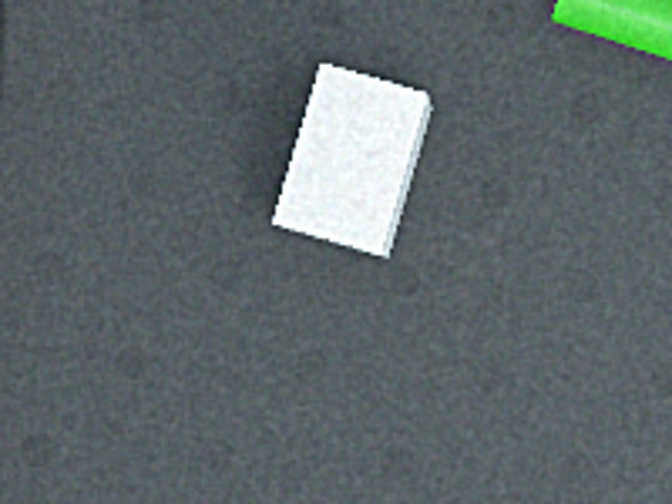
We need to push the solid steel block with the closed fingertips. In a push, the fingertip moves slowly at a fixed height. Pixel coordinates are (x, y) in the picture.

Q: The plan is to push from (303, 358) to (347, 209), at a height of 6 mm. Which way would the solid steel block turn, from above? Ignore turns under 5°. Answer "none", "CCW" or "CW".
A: none
